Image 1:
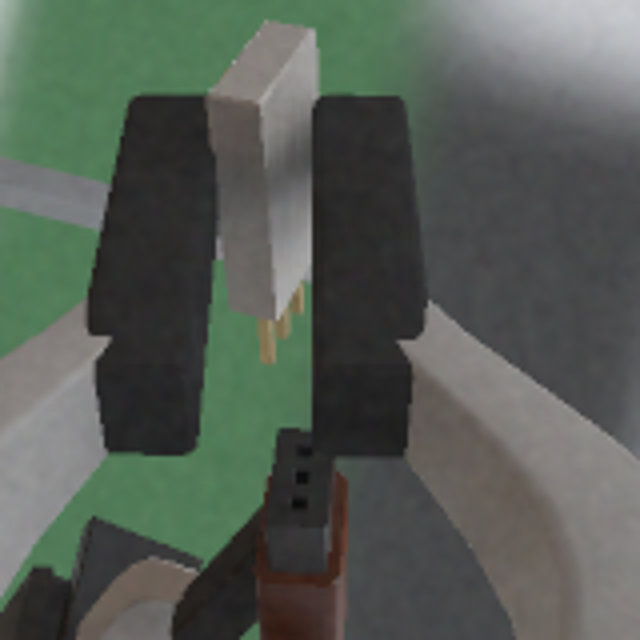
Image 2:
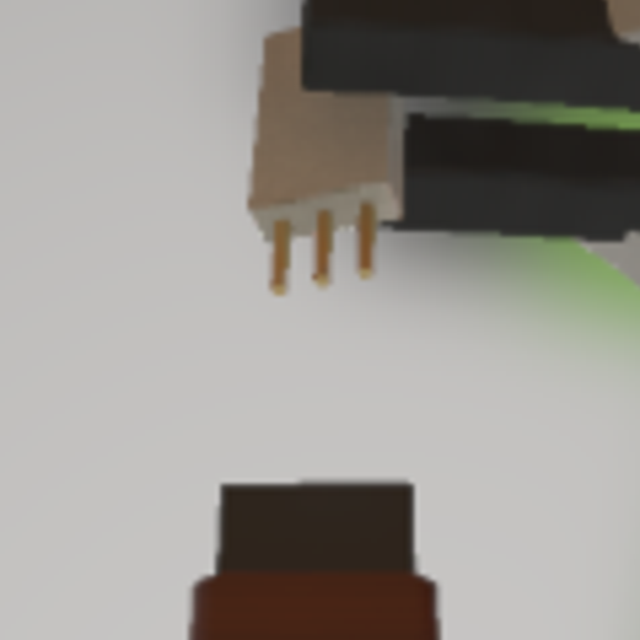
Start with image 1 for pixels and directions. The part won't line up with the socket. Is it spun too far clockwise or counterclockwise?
It's spun 17° too far clockwise.
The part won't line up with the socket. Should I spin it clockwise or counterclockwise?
Spin it 17° counterclockwise.
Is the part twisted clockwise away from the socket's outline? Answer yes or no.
Yes
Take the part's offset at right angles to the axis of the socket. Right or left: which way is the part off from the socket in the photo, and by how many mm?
Left, 1.3 mm
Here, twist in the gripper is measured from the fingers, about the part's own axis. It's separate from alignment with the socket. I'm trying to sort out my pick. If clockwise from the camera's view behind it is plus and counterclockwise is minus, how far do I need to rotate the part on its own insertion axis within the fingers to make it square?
-21°
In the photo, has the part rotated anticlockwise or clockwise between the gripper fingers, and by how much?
It has rotated 21° clockwise between the fingers.
